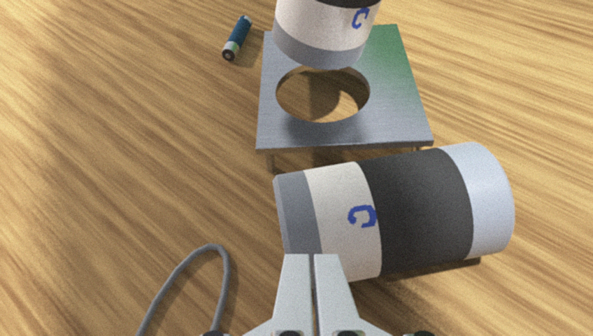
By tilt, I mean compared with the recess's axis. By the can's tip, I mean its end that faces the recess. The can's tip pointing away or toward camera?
away

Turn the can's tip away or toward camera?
toward

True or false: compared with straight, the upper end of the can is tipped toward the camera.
True

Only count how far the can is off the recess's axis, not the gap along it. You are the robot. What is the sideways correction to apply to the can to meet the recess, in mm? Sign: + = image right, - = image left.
+2.5 mm

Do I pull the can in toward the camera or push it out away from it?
Pull it in toward the camera, 7.0 mm.

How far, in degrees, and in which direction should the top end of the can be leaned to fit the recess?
14° to the left
